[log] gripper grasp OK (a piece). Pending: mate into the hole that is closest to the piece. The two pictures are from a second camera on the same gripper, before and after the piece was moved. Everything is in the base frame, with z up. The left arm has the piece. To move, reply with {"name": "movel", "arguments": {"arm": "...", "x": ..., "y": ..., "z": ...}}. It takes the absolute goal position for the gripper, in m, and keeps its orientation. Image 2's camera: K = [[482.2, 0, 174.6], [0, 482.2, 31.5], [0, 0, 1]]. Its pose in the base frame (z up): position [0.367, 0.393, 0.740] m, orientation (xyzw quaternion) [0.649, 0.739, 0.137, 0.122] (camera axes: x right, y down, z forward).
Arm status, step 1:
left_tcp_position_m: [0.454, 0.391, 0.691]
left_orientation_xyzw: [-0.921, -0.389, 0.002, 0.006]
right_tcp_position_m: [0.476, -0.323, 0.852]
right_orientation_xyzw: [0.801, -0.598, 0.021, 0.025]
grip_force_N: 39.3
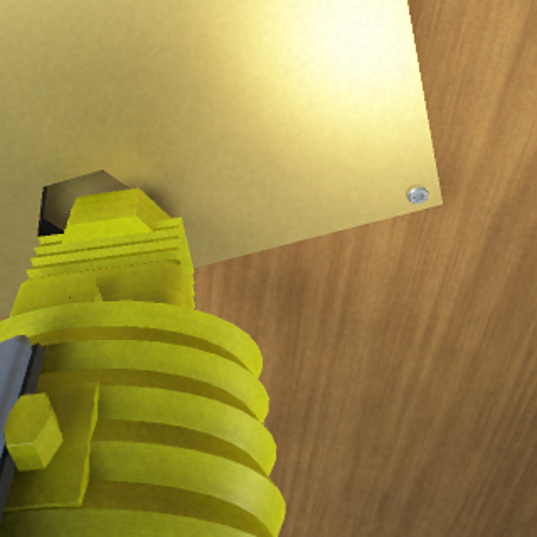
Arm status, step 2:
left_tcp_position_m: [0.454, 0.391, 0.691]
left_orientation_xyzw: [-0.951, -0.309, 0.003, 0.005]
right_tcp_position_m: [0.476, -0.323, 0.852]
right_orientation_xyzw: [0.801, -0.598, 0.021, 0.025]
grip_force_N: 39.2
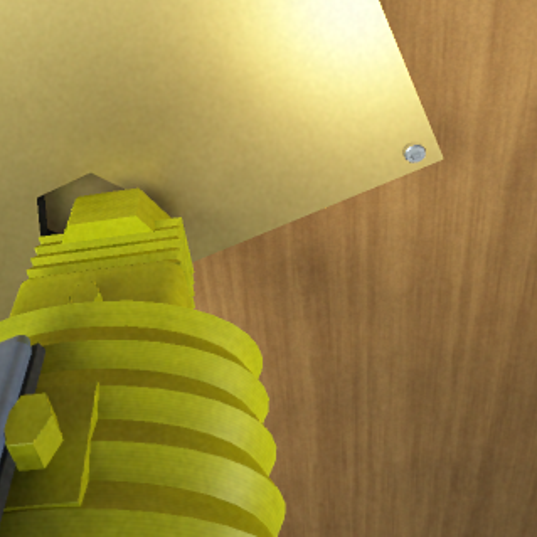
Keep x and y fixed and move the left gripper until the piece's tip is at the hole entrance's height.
{"name": "movel", "arguments": {"arm": "left", "x": 0.454, "y": 0.391, "z": 0.690}}
